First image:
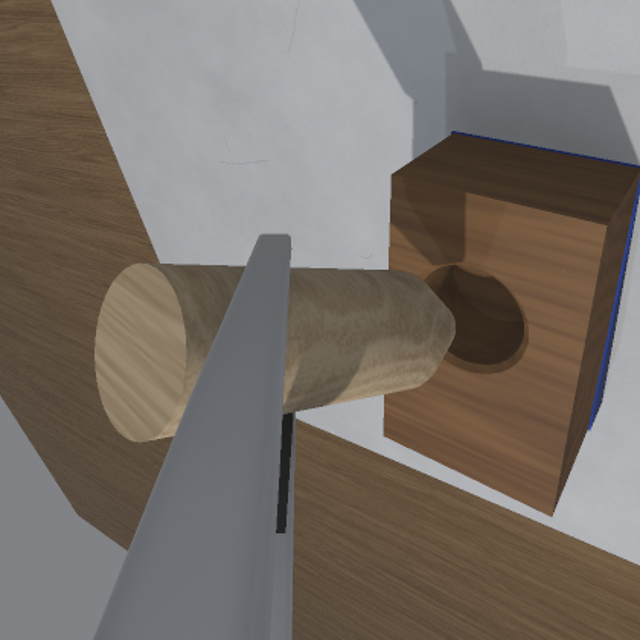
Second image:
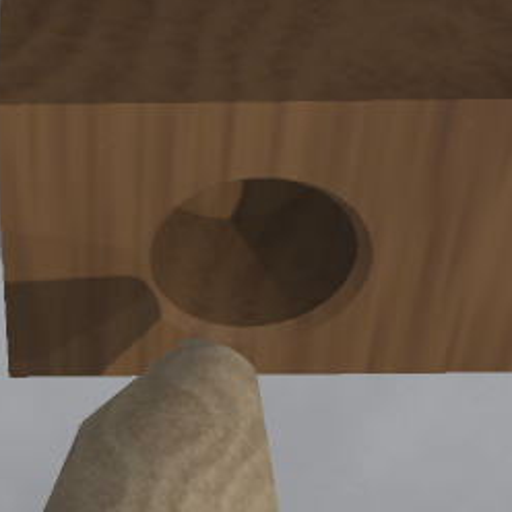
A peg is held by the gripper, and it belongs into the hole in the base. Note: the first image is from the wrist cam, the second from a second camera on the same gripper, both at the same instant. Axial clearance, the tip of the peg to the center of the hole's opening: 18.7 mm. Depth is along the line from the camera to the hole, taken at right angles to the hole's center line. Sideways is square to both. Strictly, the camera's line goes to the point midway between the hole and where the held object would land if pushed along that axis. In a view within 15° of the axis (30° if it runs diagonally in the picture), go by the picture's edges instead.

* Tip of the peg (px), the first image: (435, 326)
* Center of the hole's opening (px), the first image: (466, 318)
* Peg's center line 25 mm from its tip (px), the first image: (378, 330)
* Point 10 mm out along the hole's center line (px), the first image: (452, 335)
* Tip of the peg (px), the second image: (216, 363)
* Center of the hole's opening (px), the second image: (254, 265)
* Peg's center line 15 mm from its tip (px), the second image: (183, 452)
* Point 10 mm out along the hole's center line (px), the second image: (263, 311)
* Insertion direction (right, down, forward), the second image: [0.00, -0.56, 0.83]
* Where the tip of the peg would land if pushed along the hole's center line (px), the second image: (204, 272)
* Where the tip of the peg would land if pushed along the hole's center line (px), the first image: (463, 294)

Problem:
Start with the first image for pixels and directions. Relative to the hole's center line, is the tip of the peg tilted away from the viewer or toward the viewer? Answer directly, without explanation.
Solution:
Away

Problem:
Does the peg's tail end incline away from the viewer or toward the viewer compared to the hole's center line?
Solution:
Toward

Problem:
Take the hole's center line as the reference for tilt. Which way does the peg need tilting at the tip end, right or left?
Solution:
Left

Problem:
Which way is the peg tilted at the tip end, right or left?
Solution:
Right

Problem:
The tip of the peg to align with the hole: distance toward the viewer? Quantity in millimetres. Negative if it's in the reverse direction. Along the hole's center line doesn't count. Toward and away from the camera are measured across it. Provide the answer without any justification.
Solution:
-6.5

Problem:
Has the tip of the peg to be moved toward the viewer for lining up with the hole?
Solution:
No

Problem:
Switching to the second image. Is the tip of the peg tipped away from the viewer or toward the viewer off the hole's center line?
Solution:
Toward

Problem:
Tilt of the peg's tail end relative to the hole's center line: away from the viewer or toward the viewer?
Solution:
Away

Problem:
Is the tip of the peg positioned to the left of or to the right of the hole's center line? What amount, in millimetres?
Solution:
Left, 8.3 mm

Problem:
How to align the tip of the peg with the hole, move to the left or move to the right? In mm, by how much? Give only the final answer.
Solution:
Right, 8.3 mm
